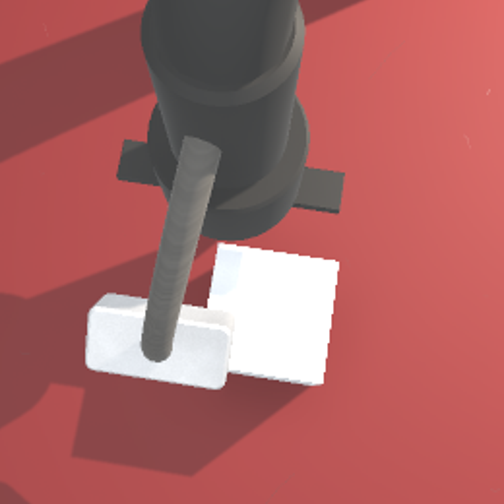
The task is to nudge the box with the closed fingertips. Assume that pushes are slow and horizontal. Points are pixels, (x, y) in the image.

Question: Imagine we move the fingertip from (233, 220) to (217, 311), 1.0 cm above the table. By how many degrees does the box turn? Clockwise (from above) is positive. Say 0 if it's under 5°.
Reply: -27
